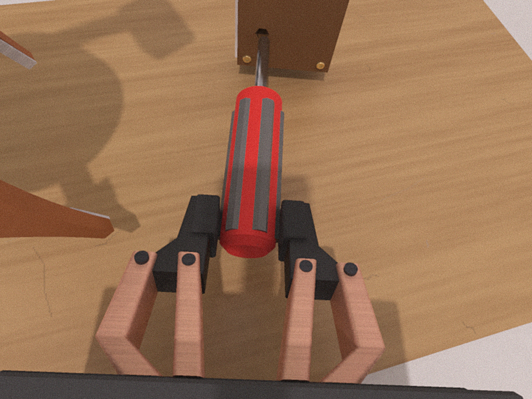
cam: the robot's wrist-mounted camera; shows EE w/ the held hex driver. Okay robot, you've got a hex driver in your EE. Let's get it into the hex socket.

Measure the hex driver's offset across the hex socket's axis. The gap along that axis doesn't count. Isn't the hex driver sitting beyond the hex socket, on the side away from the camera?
Yes
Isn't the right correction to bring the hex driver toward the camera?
Yes
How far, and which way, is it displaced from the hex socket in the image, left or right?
1.3 mm right
